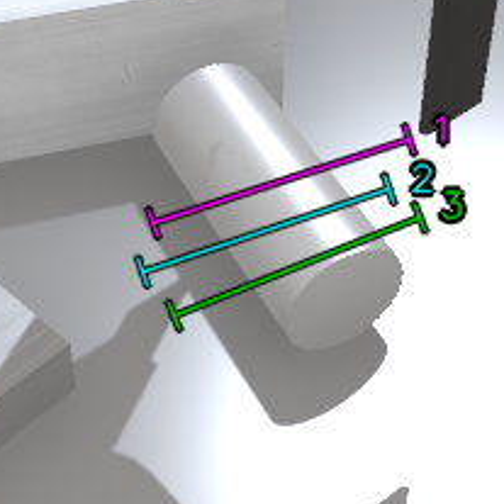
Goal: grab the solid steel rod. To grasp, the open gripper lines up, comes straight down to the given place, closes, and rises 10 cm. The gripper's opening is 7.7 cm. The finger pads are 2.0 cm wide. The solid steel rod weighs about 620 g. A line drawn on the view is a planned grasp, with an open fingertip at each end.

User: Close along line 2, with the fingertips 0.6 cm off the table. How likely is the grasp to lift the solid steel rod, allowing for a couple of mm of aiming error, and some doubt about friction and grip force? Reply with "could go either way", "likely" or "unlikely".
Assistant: likely
